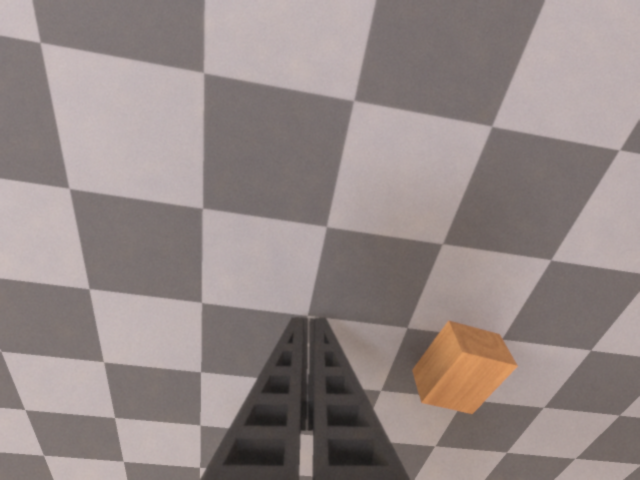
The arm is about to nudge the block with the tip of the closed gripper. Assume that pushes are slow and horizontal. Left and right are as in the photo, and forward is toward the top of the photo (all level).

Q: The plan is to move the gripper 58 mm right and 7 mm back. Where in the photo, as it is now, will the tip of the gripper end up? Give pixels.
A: (467, 344)

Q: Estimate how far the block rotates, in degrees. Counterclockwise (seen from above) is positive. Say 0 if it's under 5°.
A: -39

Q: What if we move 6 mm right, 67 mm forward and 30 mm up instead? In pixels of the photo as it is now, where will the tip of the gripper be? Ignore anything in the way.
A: (332, 196)

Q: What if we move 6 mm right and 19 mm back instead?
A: (325, 367)

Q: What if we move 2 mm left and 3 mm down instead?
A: (302, 327)

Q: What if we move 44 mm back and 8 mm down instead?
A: (310, 390)

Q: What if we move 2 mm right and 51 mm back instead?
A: (314, 418)
